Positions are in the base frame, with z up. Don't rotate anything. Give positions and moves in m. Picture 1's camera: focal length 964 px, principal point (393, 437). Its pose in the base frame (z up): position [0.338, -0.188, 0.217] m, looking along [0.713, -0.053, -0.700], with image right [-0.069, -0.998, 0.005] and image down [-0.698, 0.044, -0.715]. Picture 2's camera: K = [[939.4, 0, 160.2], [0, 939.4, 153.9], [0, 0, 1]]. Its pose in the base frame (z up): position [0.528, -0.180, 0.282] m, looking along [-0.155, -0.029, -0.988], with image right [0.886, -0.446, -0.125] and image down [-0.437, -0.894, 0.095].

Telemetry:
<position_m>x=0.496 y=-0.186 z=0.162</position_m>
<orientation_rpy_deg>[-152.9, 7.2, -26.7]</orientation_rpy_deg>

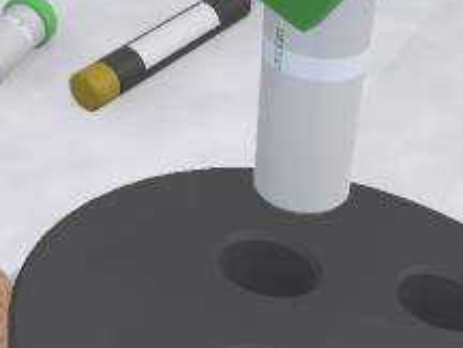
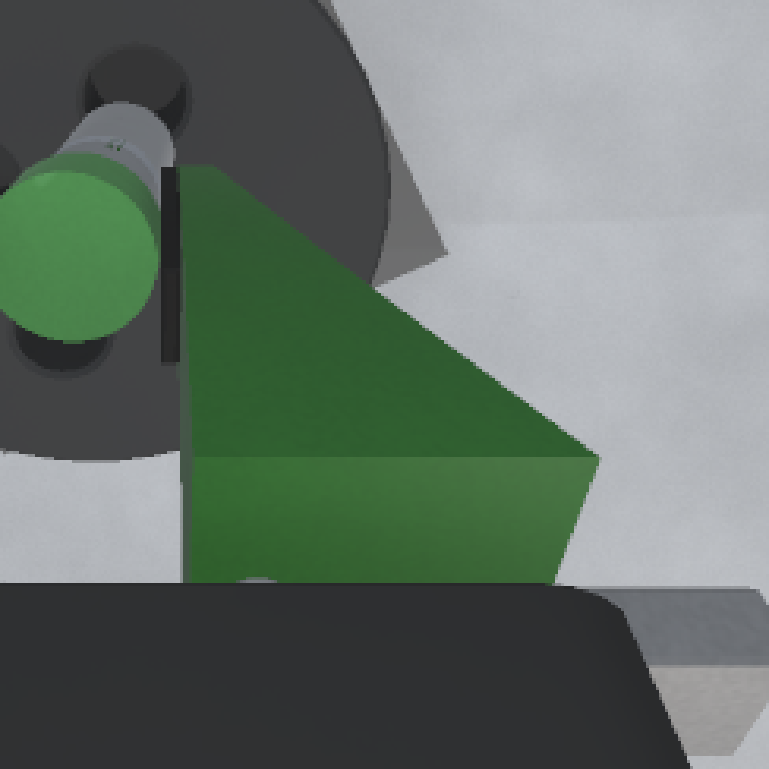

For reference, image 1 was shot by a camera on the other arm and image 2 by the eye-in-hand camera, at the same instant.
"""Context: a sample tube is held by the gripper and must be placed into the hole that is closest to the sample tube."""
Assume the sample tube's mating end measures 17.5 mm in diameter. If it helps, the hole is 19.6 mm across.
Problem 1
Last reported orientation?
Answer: [-152.9, 7.2, -26.7]
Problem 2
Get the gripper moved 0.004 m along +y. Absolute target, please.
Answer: x=0.496 y=-0.182 z=0.162
